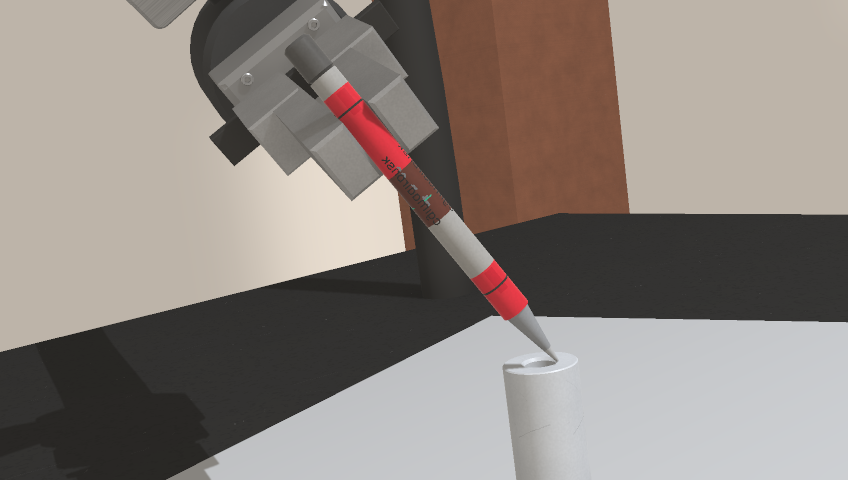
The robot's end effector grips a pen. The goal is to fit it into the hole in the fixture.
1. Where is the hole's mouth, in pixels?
(539, 362)
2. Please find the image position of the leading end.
(557, 360)
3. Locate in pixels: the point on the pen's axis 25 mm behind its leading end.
(510, 303)
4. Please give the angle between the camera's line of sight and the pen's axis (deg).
71
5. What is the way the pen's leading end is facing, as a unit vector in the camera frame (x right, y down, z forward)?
[0.63, 0.76, 0.15]
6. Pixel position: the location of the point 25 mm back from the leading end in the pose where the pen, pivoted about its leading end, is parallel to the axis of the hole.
(548, 285)
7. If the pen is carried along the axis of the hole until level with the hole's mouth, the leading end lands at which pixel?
(557, 364)
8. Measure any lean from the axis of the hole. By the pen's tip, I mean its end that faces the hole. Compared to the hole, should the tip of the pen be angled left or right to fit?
Left.
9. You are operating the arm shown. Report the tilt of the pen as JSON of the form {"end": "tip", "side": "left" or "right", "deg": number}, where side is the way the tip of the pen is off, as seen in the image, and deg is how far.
{"end": "tip", "side": "right", "deg": 31}
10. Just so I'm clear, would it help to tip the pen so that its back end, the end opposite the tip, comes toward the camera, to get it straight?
No
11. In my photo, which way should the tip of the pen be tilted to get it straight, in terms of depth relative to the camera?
Toward the camera
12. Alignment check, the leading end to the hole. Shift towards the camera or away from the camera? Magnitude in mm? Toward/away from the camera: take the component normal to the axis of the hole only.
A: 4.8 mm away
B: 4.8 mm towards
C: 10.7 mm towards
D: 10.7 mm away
A
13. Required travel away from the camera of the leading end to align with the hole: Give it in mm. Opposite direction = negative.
+4.8
